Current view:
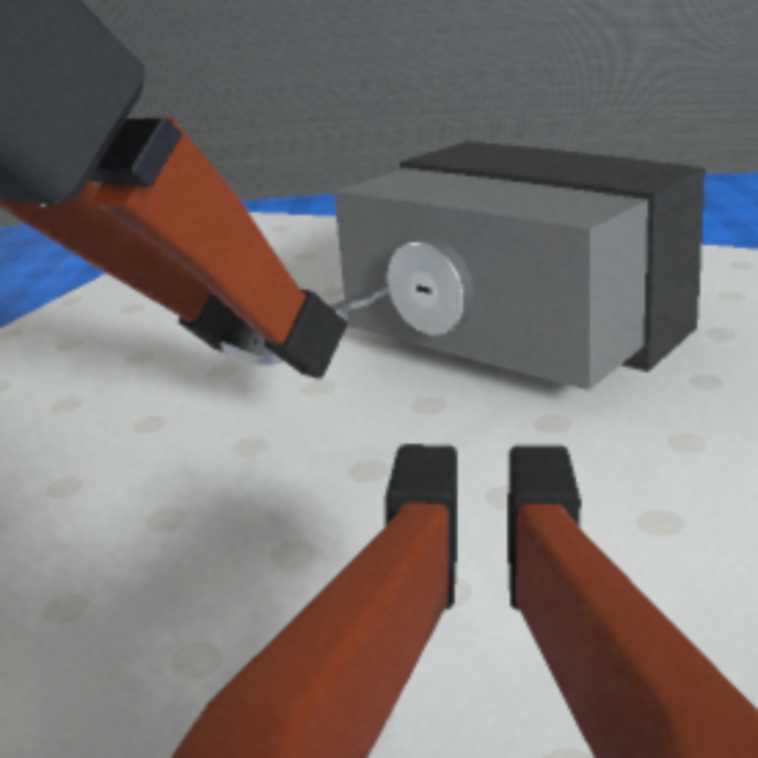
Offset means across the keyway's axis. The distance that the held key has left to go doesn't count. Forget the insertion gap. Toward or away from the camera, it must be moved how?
Toward the camera
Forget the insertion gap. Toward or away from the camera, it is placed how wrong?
Too far away from the camera
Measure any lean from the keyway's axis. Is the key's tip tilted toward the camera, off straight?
Yes.
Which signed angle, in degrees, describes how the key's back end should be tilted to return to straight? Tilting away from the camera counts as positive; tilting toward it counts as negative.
-3.7°
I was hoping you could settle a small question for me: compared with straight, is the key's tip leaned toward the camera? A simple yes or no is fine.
Yes
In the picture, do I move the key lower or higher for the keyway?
Move it lower in the picture.
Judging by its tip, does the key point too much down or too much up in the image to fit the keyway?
down
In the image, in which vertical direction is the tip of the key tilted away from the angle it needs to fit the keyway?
Down
